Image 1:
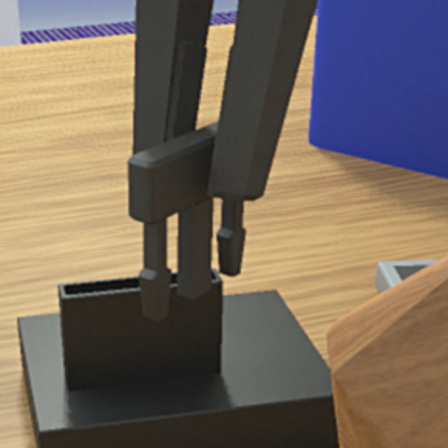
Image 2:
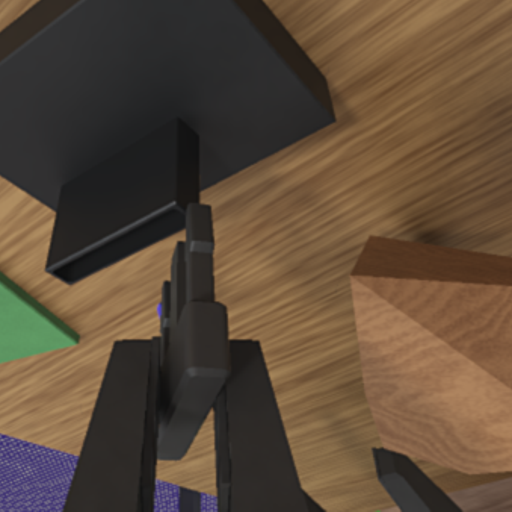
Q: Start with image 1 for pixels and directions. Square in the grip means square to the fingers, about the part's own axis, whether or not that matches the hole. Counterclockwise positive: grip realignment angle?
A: +11°

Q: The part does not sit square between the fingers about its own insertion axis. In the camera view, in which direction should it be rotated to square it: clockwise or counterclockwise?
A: Counterclockwise

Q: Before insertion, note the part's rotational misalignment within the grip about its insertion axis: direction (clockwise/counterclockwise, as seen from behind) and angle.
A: Clockwise, 11°

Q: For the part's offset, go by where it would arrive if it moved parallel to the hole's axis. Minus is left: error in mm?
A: 13.4 mm

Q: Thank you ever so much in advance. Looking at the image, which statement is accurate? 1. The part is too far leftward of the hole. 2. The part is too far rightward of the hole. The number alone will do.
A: 2

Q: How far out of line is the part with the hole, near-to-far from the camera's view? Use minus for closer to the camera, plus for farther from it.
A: -7.3 mm

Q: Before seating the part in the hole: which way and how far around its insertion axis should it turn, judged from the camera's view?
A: clockwise 39°
